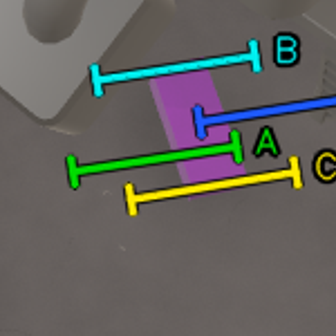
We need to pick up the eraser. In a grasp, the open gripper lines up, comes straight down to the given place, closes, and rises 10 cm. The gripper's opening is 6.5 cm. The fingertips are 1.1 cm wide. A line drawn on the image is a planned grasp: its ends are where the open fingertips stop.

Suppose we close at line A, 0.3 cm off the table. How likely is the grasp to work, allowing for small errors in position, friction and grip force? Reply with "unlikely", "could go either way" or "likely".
likely
